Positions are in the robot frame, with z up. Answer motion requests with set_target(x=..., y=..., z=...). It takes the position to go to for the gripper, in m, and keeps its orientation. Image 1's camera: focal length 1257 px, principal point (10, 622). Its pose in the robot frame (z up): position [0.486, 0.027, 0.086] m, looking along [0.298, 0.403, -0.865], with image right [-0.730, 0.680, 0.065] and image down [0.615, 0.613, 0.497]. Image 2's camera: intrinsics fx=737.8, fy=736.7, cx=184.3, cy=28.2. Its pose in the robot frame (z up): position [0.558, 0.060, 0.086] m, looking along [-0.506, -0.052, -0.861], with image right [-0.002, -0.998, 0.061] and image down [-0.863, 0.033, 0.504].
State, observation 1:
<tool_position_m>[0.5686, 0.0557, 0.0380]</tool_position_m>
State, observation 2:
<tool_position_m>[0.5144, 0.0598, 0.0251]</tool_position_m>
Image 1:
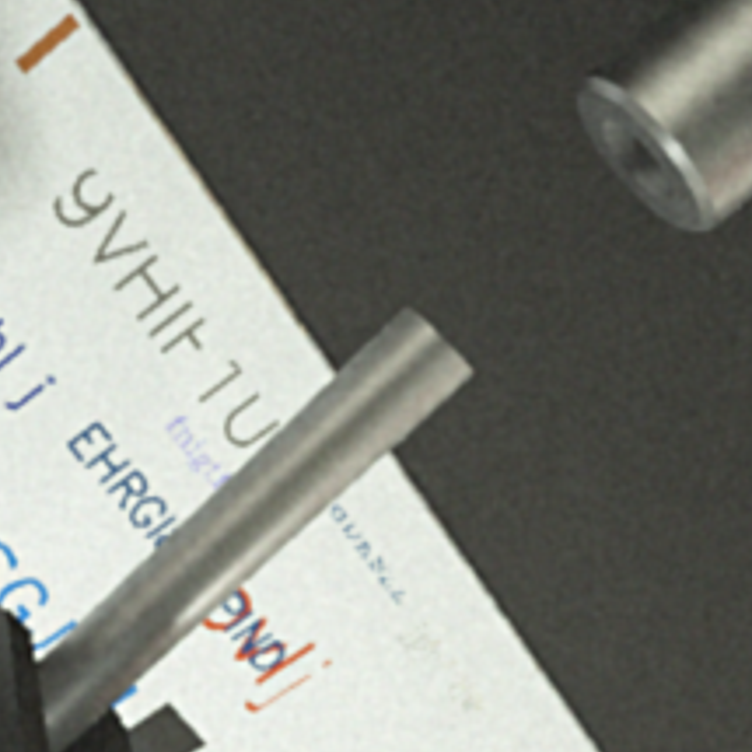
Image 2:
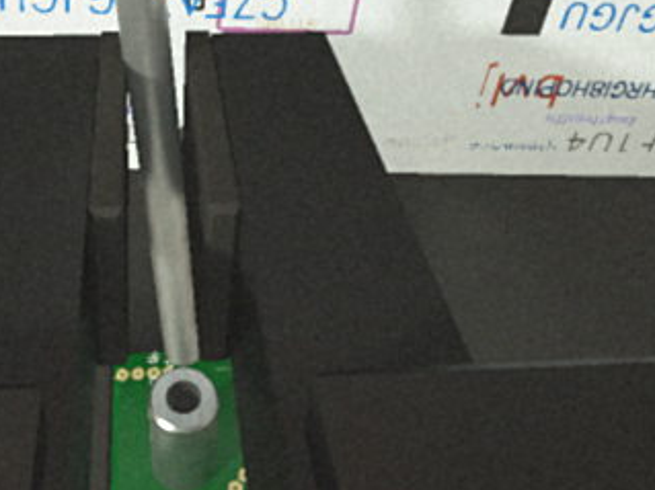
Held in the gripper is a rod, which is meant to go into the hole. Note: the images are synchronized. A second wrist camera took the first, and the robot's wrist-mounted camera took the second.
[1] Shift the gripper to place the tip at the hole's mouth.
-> set_target(x=0.5029, y=0.0598, z=0.0238)
